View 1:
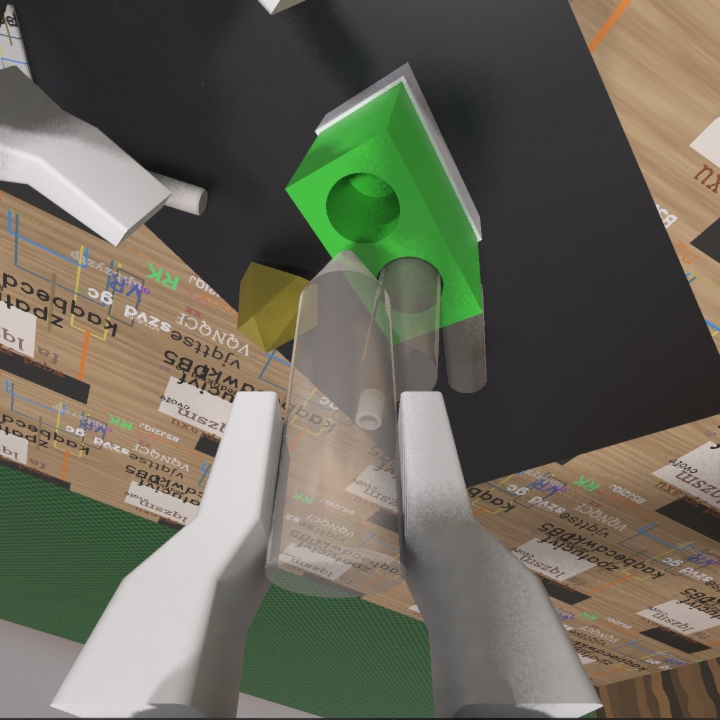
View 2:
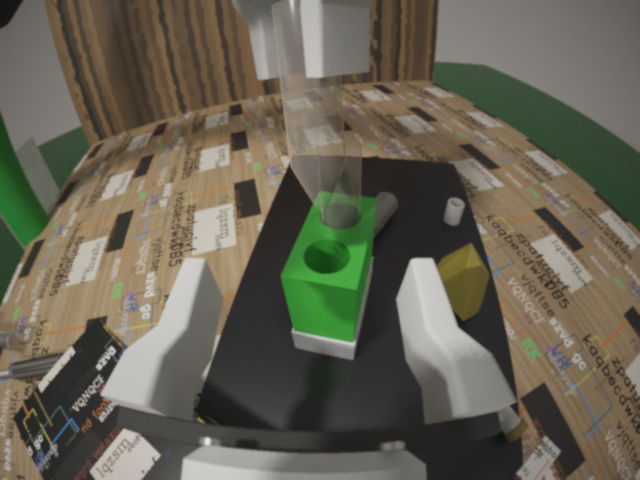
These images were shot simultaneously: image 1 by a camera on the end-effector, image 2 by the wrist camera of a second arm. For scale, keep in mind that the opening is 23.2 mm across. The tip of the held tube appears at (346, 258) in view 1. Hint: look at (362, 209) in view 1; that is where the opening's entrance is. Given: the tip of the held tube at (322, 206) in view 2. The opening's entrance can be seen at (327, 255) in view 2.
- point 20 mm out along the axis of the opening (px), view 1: (353, 241)
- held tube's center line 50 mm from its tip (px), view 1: (341, 413)
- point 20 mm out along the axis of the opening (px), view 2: (325, 225)
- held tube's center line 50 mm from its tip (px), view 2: (310, 83)
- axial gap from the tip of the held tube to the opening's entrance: 31.6 mm
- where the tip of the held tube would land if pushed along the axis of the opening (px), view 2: (325, 257)
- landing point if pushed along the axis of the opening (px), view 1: (362, 206)
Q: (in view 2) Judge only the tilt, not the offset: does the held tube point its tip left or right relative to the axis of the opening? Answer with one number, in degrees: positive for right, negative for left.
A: 2
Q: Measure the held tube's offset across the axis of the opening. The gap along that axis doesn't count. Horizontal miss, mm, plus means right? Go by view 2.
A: -0.9 mm
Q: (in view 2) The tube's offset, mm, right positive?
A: -0.9 mm
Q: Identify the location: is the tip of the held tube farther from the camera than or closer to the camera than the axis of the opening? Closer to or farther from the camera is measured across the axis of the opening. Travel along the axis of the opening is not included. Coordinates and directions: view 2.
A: closer
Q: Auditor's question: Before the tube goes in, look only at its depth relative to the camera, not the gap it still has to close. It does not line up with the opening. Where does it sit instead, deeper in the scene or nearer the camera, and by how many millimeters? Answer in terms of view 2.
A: Nearer the camera, 0.8 mm
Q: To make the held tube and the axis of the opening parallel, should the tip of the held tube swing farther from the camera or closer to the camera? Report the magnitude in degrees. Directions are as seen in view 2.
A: farther, 10°
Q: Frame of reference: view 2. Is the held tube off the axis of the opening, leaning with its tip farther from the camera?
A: no
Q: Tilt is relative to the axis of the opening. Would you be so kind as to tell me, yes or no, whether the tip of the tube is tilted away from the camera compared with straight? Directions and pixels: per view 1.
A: No
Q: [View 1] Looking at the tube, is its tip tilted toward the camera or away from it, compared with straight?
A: toward
